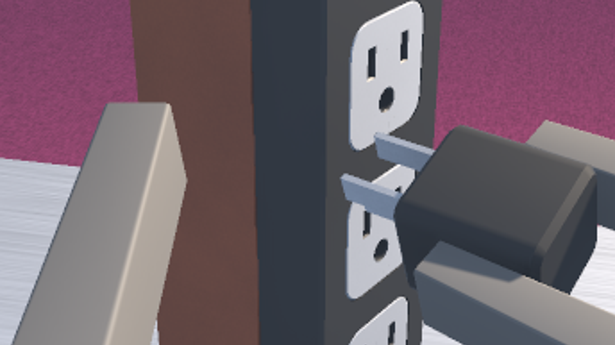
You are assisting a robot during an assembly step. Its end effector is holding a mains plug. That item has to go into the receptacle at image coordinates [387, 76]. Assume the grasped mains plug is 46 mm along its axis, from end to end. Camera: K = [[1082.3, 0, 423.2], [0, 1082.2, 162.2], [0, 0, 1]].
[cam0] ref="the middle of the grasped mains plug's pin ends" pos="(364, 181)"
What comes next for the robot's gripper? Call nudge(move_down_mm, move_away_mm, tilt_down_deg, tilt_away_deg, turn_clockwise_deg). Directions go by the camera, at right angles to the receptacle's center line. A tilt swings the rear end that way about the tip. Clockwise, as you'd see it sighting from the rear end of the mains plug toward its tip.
nudge(-23.1, 15.1, 1, -3, 20)
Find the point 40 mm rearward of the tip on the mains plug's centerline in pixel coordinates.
(539, 242)
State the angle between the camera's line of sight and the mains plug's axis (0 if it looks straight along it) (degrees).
63°
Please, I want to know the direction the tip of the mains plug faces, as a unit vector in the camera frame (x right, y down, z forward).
[-0.86, -0.29, 0.42]
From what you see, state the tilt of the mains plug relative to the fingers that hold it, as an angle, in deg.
5°
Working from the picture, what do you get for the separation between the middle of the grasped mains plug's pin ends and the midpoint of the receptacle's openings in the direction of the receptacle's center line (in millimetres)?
12.0 mm
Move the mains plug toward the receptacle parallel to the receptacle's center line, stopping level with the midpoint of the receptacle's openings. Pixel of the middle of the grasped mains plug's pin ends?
(318, 164)
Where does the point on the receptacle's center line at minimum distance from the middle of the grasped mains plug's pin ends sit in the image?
(432, 90)
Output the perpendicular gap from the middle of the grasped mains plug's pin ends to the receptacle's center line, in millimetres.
27.6 mm
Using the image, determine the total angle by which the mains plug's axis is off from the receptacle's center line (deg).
3°
